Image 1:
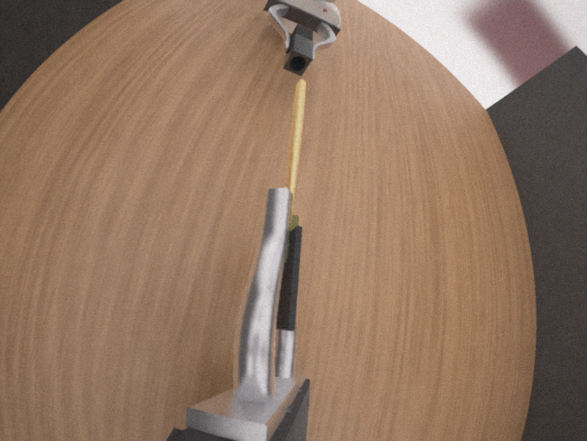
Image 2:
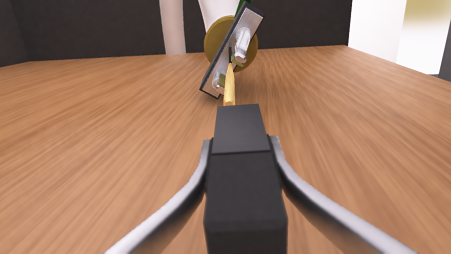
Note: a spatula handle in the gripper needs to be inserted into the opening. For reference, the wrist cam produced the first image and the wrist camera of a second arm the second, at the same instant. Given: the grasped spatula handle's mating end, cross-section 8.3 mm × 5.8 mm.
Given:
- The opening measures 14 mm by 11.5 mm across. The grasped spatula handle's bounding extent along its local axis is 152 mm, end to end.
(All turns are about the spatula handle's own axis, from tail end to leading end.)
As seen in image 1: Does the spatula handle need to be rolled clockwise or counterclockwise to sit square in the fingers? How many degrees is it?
30° counterclockwise

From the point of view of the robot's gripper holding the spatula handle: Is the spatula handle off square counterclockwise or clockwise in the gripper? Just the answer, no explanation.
clockwise
